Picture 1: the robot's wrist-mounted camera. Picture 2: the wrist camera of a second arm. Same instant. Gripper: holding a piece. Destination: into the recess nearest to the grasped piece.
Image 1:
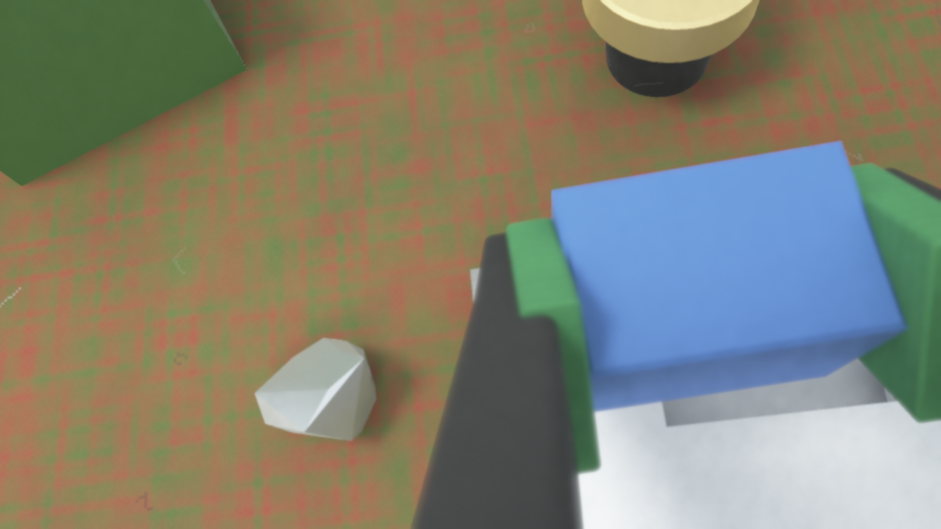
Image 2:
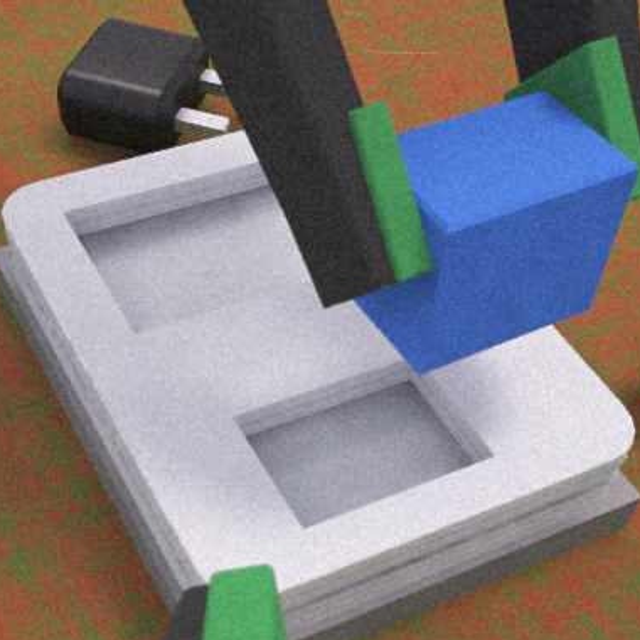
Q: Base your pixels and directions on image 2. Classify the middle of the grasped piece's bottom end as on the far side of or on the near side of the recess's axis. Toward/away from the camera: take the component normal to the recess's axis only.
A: far side
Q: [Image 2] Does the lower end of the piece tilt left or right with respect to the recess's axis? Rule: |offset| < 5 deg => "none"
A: none
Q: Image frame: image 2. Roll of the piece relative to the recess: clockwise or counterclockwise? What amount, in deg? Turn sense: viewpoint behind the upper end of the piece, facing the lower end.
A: counterclockwise, 2 deg
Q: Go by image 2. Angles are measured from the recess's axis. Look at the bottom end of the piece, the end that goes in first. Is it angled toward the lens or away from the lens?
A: toward
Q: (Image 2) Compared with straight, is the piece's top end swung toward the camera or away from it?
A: The top end is swung away from the camera.
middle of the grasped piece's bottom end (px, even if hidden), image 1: [682, 318]
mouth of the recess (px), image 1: [764, 333]
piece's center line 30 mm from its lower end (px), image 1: [717, 258]
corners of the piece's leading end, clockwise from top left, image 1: [557, 268], [775, 232], [818, 373], [584, 409]
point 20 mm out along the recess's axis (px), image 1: [792, 302]
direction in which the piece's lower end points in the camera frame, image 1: [0.11, 0.34, 0.93]
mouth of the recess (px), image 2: [363, 436]
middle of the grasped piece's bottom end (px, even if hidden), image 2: [465, 303]
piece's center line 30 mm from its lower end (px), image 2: [497, 164]
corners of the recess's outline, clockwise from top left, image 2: [232, 416], [416, 354], [495, 456], [303, 529]
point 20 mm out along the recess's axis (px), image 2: [375, 368]
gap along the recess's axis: 26.8 mm
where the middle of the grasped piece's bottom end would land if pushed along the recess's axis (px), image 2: [440, 398]
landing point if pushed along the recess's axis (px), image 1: [663, 358]
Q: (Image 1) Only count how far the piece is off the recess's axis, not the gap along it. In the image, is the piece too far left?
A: Yes
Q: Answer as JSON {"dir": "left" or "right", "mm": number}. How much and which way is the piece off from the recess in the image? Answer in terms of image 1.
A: {"dir": "left", "mm": 20.9}
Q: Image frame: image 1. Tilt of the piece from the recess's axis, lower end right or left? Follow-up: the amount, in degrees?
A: 0 deg
